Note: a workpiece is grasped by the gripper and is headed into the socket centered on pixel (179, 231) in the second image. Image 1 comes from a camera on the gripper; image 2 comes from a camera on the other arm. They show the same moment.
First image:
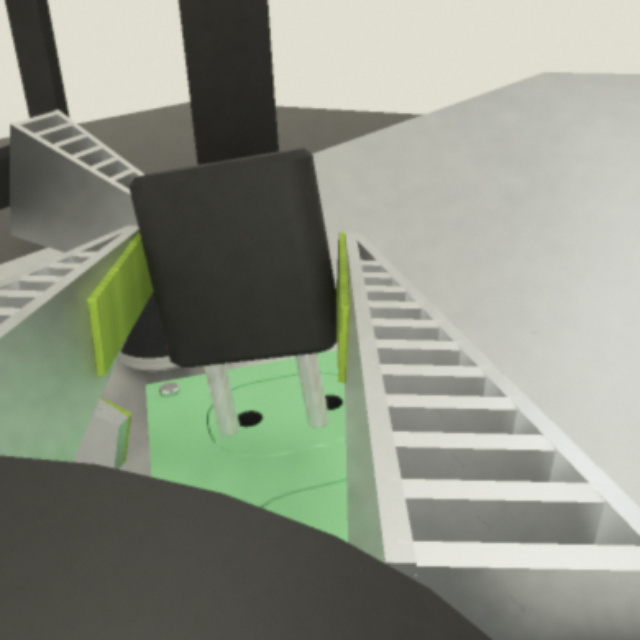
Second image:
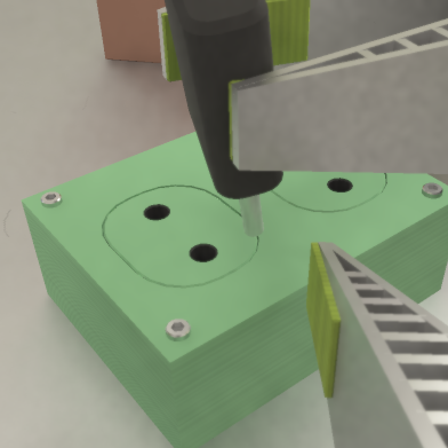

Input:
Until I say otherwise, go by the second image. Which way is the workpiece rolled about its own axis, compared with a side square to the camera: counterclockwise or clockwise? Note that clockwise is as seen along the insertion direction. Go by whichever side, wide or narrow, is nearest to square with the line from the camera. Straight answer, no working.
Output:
counterclockwise
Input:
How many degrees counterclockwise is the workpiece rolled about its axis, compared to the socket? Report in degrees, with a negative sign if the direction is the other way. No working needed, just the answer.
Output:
-24
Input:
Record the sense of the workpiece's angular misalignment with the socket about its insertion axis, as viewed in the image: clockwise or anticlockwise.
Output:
clockwise
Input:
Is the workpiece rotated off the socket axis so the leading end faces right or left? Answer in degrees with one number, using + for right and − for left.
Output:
+7
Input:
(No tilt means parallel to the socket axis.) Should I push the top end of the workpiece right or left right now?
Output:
Right
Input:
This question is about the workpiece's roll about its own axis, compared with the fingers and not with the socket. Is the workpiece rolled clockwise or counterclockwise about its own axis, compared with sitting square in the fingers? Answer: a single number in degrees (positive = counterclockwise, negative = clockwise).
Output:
-9
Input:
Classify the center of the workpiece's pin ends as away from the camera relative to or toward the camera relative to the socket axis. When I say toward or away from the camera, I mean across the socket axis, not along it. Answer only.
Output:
away
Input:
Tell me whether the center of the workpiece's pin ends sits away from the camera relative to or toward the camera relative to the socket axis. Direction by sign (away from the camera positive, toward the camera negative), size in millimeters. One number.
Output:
+2.6
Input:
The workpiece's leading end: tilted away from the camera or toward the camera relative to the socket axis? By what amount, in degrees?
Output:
10 degrees away
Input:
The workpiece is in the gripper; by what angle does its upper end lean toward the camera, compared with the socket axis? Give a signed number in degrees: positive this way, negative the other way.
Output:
+10
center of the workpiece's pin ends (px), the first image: (274, 428)
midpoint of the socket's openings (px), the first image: (289, 410)
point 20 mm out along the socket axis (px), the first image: (284, 332)
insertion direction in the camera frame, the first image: [0.04, 0.93, 0.37]
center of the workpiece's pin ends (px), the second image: (243, 200)
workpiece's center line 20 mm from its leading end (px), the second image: (232, 132)
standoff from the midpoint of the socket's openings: 5.8 mm
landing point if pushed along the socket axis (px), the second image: (243, 221)
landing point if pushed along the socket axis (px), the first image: (276, 452)
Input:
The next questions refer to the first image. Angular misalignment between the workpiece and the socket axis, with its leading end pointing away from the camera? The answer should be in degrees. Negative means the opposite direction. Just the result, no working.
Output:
-10
